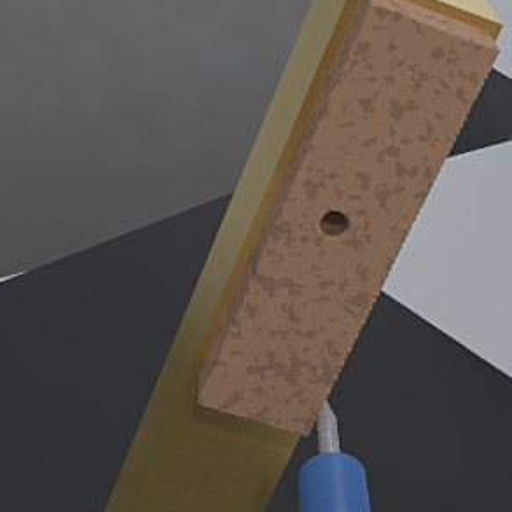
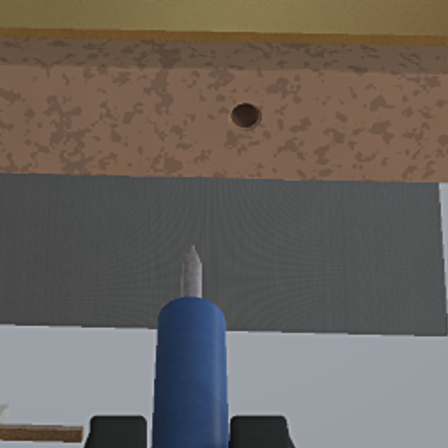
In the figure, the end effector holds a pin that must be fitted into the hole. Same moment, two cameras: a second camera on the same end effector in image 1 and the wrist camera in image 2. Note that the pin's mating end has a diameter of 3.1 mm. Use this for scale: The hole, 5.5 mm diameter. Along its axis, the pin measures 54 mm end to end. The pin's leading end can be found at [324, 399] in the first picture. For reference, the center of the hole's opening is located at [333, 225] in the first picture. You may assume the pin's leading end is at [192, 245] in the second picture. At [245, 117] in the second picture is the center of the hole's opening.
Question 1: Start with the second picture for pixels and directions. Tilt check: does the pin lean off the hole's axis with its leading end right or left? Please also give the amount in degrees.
2° right
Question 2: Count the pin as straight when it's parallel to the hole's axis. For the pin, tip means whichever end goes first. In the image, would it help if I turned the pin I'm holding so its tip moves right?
No
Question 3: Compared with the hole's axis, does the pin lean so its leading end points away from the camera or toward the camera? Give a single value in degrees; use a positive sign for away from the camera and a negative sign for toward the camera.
-2
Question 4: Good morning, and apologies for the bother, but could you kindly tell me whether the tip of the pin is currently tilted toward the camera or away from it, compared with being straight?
Toward
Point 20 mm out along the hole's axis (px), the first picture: [340, 280]
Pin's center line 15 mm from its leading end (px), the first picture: [331, 468]
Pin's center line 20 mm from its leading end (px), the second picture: [191, 339]
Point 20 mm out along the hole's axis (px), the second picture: [254, 176]
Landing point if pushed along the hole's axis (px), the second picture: [186, 119]
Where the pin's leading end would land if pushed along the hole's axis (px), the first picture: [315, 273]
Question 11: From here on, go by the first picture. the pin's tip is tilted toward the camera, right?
yes
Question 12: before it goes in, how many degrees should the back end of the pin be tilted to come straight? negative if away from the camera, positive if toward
+3°
